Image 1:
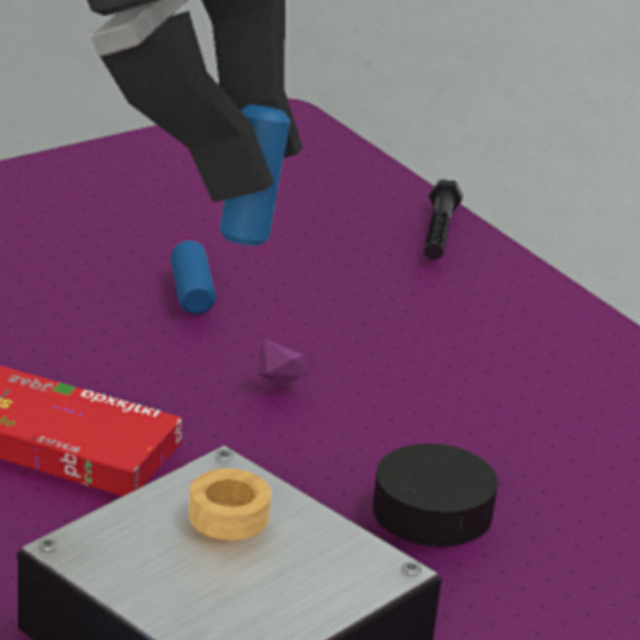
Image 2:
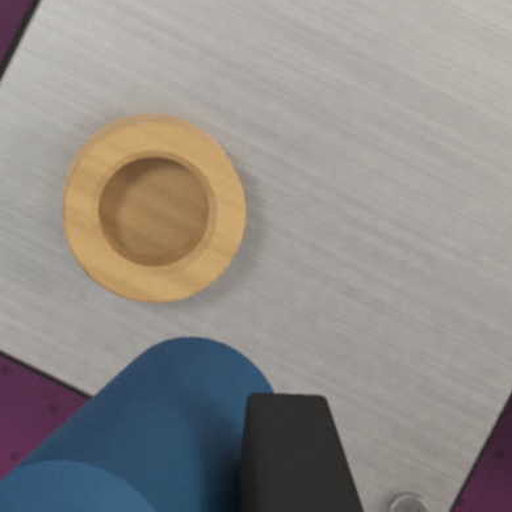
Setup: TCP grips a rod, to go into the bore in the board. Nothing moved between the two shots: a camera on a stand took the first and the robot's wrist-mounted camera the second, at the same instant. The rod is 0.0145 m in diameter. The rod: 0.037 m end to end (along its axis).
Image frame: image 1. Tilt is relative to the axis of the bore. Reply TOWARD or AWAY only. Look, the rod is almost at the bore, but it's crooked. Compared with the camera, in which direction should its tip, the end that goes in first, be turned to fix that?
AWAY
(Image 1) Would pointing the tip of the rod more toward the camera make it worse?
Yes
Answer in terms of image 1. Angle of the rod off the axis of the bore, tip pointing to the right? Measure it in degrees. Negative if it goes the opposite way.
-6
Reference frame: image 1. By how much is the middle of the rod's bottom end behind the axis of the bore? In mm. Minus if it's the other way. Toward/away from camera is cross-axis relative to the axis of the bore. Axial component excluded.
0.2
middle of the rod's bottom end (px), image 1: [243, 241]
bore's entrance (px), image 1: [230, 490]
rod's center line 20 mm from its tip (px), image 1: [255, 170]
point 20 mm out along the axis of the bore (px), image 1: [233, 435]
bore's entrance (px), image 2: [153, 213]
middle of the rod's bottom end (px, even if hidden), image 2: [202, 416]
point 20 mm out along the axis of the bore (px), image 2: [161, 243]
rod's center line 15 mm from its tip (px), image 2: [154, 473]
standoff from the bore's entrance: 85.3 mm
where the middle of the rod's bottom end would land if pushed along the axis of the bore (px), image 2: [154, 219]
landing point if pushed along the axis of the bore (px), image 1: [227, 490]
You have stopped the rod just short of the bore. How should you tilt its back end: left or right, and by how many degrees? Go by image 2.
Right, 18°
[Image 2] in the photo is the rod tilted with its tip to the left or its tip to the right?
right
